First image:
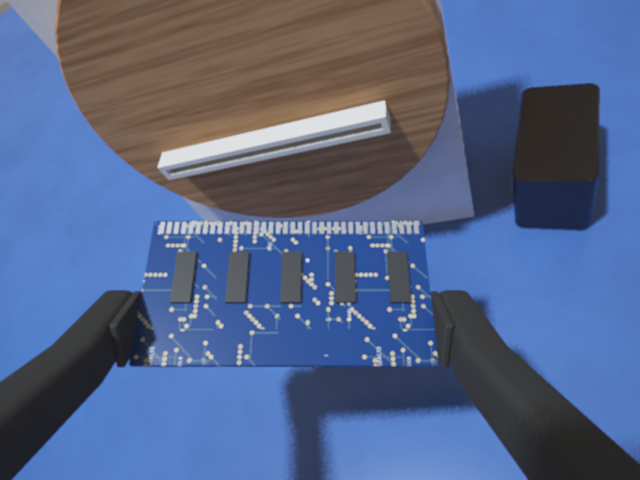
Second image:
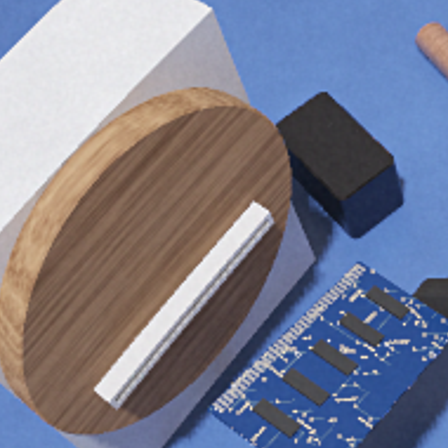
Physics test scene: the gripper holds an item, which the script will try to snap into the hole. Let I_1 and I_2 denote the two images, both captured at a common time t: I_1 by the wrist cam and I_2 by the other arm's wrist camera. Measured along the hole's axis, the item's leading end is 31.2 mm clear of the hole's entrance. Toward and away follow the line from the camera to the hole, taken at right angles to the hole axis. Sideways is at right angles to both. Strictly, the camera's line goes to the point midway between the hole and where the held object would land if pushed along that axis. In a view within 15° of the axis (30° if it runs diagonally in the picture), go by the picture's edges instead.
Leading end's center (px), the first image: [288, 222]
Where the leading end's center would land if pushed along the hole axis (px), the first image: [297, 141]
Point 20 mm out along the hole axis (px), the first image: [259, 199]
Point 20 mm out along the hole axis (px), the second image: [238, 341]
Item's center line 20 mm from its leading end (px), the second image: [339, 368]
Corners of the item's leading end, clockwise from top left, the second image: [210, 404], [356, 263], [355, 266], [210, 407]
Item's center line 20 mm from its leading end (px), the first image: [286, 289]
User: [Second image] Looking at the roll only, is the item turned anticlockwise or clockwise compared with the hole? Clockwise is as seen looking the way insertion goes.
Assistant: Clockwise
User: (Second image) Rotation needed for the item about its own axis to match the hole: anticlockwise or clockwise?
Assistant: Anticlockwise
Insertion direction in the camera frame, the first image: [0.06, -0.83, 0.56]
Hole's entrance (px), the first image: [267, 151]
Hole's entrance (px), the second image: [193, 309]
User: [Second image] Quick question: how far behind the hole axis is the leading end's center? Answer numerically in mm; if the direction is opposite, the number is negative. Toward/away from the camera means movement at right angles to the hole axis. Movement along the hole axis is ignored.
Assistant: 1.1
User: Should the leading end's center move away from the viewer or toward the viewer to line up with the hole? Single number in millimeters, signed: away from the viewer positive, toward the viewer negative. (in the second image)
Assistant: -1.1
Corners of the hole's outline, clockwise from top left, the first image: [166, 170], [379, 123], [381, 129], [171, 175]
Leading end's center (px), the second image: [287, 331]
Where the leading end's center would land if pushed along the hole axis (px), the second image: [214, 281]
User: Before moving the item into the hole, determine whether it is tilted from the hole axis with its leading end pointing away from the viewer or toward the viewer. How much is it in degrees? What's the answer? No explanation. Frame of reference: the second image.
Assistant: 7 deg toward
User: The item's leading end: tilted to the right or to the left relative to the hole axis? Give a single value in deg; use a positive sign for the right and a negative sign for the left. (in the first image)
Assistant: -4
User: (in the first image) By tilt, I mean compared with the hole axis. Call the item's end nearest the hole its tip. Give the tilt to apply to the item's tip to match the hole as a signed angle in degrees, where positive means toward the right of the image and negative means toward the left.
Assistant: +4°
